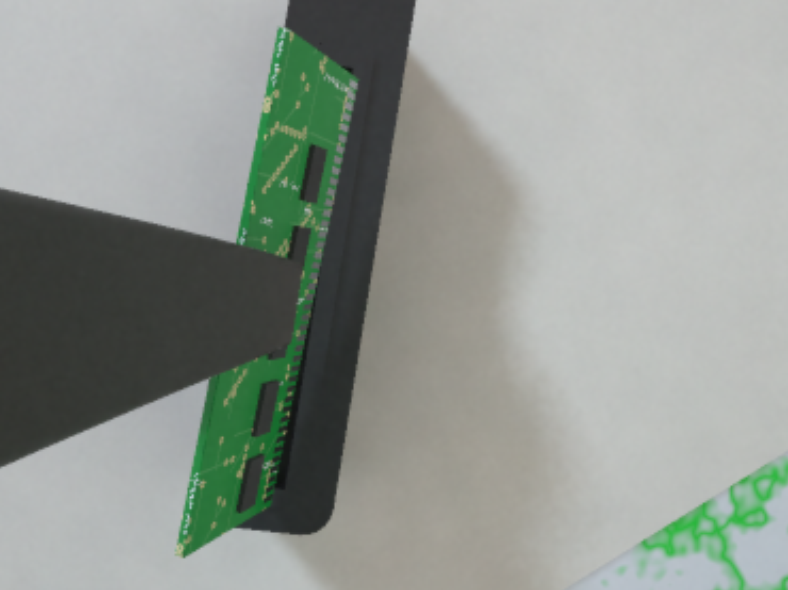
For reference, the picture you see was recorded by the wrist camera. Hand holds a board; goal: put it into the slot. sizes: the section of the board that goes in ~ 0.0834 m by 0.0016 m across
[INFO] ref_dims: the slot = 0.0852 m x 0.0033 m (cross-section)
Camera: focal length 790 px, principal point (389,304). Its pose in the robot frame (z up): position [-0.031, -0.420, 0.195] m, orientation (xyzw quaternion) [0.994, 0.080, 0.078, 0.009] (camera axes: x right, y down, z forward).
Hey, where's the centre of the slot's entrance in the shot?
(310,277)
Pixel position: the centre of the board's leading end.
(310,297)
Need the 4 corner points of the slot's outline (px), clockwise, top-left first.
(336,66), (352,69), (285,488), (268,486)
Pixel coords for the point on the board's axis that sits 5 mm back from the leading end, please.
(299,297)
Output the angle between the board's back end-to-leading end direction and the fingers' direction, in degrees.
0
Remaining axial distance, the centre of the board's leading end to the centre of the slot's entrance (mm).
Unclear when looking along the axis: roughly 0 to 14 mm. A side view would settle it.
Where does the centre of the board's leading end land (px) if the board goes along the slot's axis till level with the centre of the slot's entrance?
(308,296)
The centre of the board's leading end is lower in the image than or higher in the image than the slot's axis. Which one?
Lower
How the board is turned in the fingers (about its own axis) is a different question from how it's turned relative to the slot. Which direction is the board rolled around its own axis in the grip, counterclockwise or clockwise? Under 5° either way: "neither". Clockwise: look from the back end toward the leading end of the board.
neither
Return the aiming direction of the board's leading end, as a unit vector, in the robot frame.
[0.44, 0.07, -0.90]
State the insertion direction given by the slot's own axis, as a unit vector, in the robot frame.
[0.00, 0.00, -1.00]
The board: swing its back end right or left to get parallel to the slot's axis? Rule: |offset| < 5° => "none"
Right
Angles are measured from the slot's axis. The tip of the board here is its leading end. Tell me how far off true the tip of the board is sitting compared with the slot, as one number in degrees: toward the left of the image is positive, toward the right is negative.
-26°
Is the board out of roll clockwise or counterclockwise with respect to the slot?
Clockwise
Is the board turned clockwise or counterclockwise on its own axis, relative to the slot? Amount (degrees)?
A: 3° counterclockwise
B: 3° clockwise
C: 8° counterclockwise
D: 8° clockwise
B
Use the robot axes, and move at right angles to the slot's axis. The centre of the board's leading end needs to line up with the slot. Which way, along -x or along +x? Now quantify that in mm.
0.1 mm -x
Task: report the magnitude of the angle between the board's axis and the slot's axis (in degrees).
26
